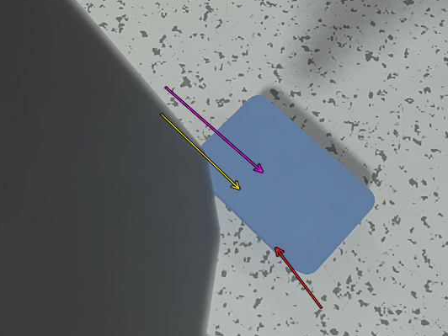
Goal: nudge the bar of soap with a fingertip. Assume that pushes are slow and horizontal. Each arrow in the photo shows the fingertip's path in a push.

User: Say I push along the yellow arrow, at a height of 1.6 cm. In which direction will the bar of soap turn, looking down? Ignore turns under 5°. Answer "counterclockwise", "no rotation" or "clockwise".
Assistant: counterclockwise
